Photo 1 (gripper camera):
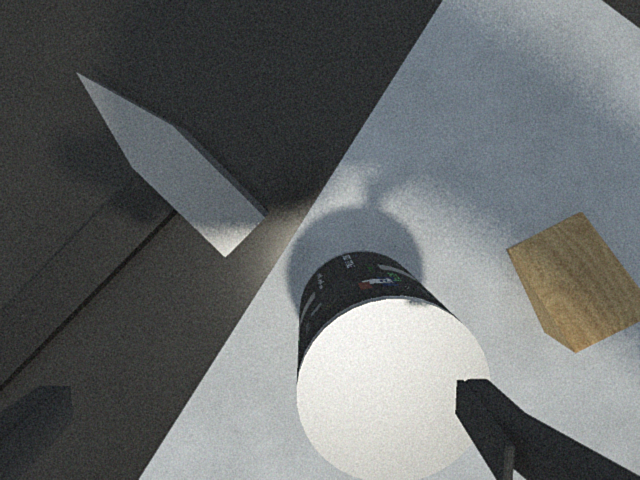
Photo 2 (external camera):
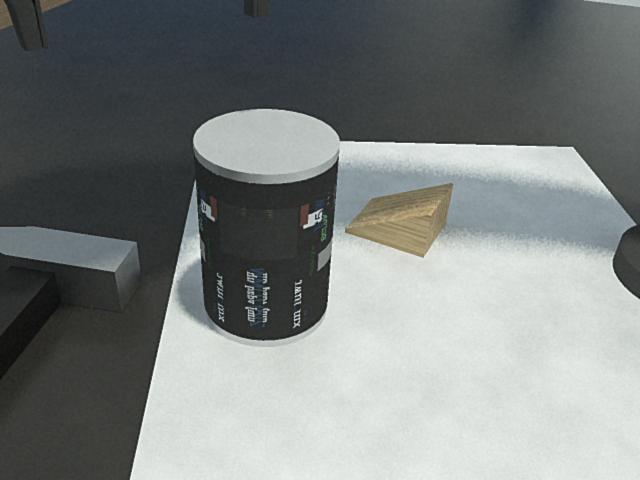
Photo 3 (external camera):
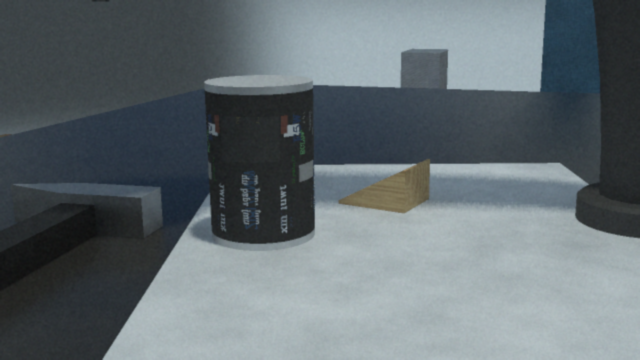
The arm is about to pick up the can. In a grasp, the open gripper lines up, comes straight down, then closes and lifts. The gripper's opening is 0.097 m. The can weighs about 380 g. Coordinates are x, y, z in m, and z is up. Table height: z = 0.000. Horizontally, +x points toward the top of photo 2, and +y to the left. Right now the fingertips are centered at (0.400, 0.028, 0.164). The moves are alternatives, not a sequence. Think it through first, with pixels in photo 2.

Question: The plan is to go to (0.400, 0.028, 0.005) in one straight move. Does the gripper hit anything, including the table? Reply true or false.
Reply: Path of the gripper's tip: (155, 29) to (180, 299)
Height above the table: 0.164 m to 0.005 m
After 0.055 m, a finger hits the can at (248, 115).
Answer: true

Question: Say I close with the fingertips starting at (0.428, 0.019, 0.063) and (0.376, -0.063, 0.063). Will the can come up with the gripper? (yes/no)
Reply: Open fingertips: (196, 190) and (340, 249)
Their height above the table: 0.063 m
Way in: clear.
The fingers overlap it by 0.047 m from their tips.
Width at the pads: 0.073 m
Once gripped, the pads press on it head-on.
Weight: about 380 g
Center of mass: (266, 228), 0.003 m horizontally from the middle of where it's gripped
The pads can hold that.
Answer: yes

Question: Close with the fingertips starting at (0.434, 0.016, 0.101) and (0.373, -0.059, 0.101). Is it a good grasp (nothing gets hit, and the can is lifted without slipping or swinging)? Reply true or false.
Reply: Open fingertips: (200, 125) and (338, 188)
Their height above the table: 0.101 m
Way in: clear.
The fingers overlap it by 0.009 m from their tips.
Width at the pads: 0.073 m
Once gripped, the pads press on it head-on.
Weight: about 380 g
Center of mass: (266, 228), 0.001 m horizontally from the middle of where it's gripped
The pads can hold that.
Answer: true
